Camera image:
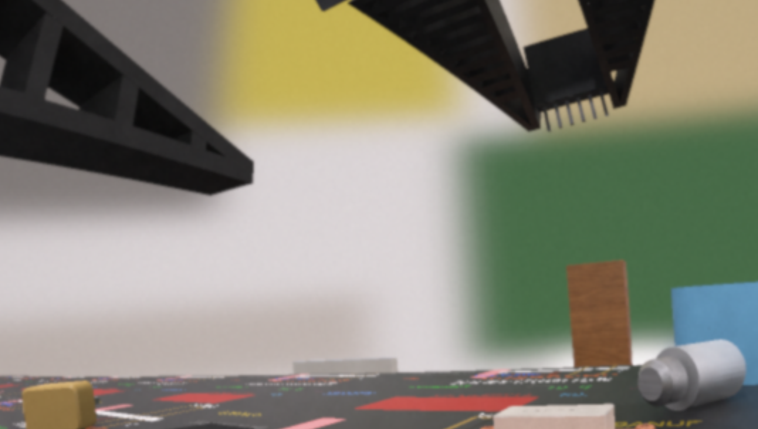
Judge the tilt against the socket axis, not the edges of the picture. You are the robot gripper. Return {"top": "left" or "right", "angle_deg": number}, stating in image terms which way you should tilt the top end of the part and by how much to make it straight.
{"top": "right", "angle_deg": 5}
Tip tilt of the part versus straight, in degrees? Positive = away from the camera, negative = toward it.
-12°
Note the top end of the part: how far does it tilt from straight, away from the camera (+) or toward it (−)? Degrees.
12°
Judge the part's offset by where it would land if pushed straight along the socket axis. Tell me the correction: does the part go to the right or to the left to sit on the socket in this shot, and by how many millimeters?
To the left, 13.7 millimeters
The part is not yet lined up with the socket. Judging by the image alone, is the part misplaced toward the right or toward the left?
Toward the right
